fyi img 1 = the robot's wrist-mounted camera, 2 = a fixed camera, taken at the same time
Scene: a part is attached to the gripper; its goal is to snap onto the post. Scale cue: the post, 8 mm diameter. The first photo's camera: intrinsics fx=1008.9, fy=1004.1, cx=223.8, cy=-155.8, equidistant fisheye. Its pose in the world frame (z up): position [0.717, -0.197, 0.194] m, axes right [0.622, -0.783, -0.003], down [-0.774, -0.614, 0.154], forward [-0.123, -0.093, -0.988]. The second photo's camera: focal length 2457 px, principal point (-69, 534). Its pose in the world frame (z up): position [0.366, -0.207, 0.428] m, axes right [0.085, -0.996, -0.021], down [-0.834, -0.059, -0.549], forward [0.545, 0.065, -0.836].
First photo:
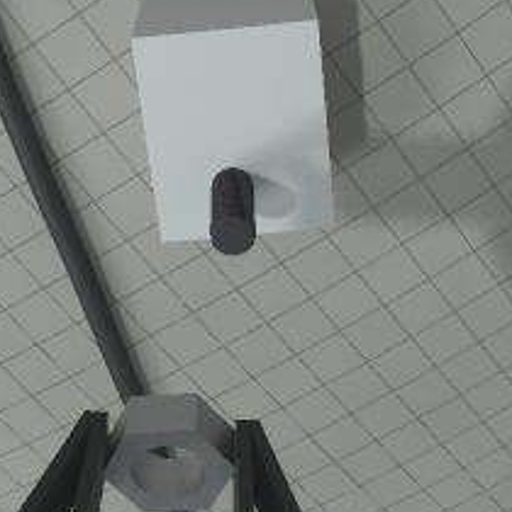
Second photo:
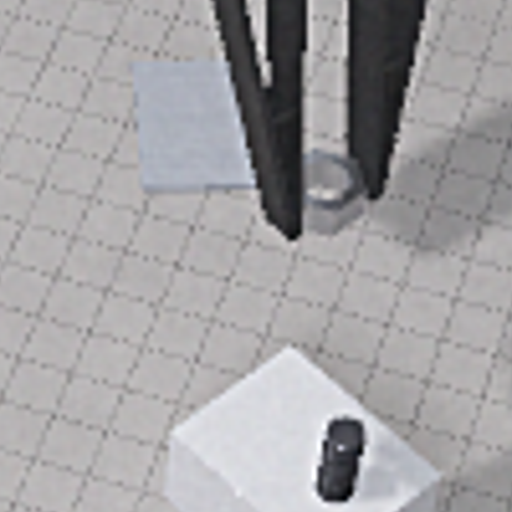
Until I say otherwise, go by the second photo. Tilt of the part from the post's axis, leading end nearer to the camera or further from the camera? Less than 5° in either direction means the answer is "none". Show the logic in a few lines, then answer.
Leading end at (320, 206)
10 mm back along its center line: (327, 167)
If it were straight, that would be at (327, 167)
The difference has a component of 0.2 px further from the camera
At about 4.45 px/mm, that's 0.2 / 4.45 = 0.0 mm
Its rear end leans asin(0.0 / 10) = 0° that way
Answer: none
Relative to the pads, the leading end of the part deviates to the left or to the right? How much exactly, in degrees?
Can't tell exactly from this view: probably between 26° left and 7° right. I'd look again from closer, or from another side.
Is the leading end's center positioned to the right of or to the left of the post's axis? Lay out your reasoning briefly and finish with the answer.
Leading end at (320, 206), post at (346, 431)
Gap along the axis ≈ 61.0 mm
Pushed straight on, it lands at (285, 415)
Its miss has a component of 62.8 px to the left
Scale that way ≈ 5.25 px/mm
Offset = 62.8 / 5.25 = 12.0 mm
Answer: Left
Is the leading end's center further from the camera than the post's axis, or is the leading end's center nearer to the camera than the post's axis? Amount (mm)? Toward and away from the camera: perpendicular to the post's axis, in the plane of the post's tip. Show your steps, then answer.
The second photo: leading end at (320, 206), post at (346, 431)
The first photo: leading end at (171, 433), post at (232, 237)
Let g be the gap along the axis, d the offset away from the second photo's camera, and s the offset to the right in the second photo
s ≈ -12.0 mm
In the second photo it looks 37.1 mm out along the axis: 0.59 g + 0.8 d + 0.02 s = 37.1
In the first photo it looks 23.5 mm out along the axis: 0.52 g - 0.58 d + 0.63 s = 23.5
Solving: g = 61.3 mm, d = 1.4 mm
Answer: 1.4 mm further
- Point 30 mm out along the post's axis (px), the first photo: (233, 341)
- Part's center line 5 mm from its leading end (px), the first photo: (169, 462)
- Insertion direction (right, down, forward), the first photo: [0.00, -0.15, 0.99]
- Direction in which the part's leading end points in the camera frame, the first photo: [0.00, -0.15, 0.99]
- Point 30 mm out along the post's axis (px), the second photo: (366, 335)
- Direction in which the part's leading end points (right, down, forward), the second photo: [0.02, 0.55, 0.83]
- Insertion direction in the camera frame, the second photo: [0.02, 0.55, 0.84]
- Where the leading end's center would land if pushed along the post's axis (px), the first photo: (189, 189)
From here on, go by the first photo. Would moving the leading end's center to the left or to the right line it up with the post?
Right
